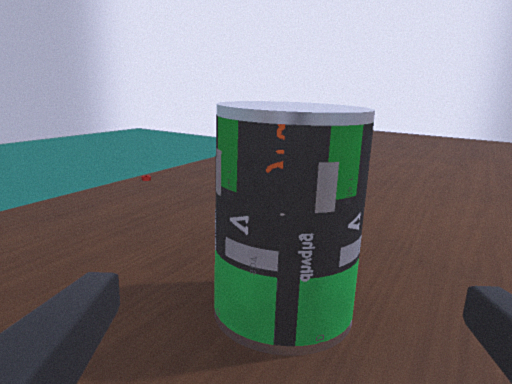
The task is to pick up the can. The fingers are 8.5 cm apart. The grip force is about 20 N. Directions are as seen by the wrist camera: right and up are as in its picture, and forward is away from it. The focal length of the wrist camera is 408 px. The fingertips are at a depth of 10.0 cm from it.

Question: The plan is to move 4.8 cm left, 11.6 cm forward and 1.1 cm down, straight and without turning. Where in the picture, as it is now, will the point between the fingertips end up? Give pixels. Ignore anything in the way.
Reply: [182, 261]

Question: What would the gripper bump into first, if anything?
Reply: The can
